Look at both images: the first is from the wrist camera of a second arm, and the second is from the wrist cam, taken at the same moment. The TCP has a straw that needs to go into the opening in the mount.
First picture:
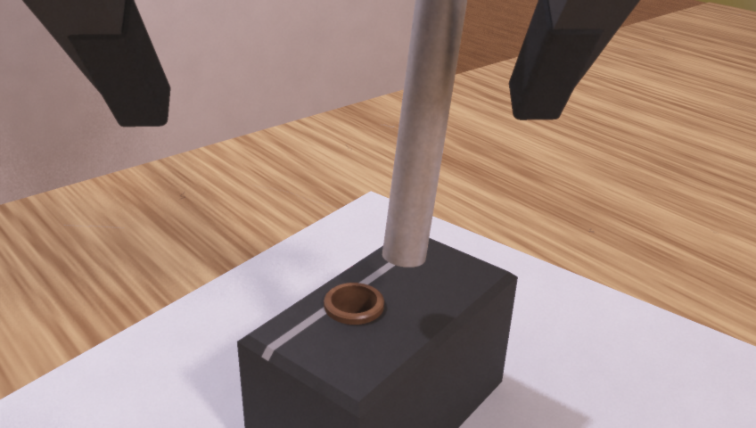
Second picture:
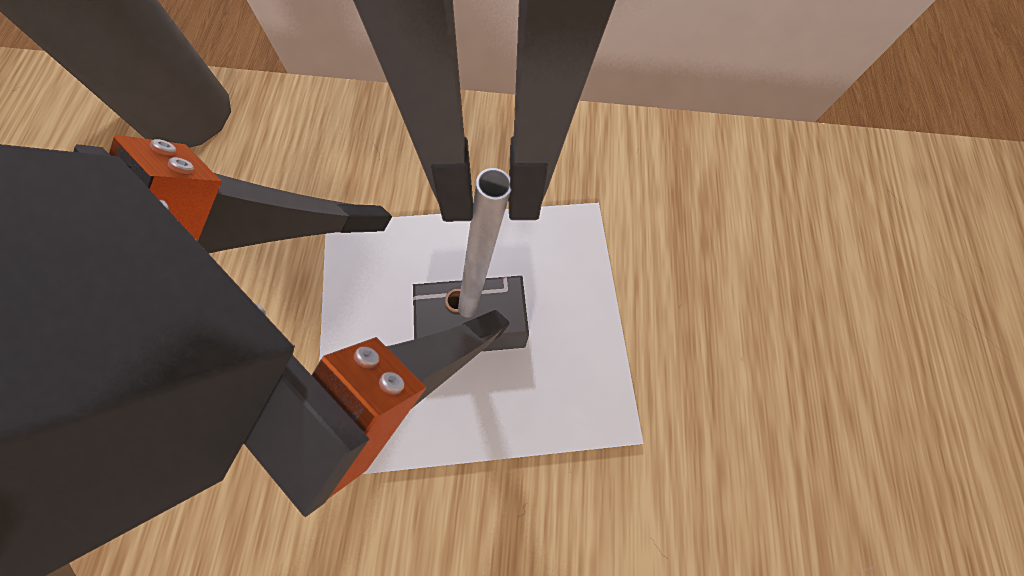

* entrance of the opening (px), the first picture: (354, 299)

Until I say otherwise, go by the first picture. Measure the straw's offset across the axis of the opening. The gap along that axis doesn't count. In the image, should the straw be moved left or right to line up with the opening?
Left
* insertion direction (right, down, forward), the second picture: [-0.04, 0.34, 0.94]

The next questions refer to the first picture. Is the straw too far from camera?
No

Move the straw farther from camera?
Yes
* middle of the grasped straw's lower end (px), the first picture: (403, 256)
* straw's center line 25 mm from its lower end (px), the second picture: (470, 292)
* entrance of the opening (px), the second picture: (457, 299)
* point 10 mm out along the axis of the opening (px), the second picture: (455, 293)
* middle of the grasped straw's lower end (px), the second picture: (467, 308)

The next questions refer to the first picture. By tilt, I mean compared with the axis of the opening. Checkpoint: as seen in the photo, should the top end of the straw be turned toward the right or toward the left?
left
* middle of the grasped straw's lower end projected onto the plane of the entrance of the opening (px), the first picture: (401, 303)
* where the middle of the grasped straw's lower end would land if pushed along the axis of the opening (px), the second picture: (468, 315)
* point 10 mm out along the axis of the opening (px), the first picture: (354, 260)

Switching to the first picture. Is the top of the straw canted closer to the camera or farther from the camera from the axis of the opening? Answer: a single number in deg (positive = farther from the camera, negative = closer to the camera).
5

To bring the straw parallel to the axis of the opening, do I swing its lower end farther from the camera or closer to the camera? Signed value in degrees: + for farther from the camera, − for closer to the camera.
5
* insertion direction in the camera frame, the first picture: [-0.03, 0.87, 0.50]
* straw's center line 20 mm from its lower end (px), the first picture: (417, 165)
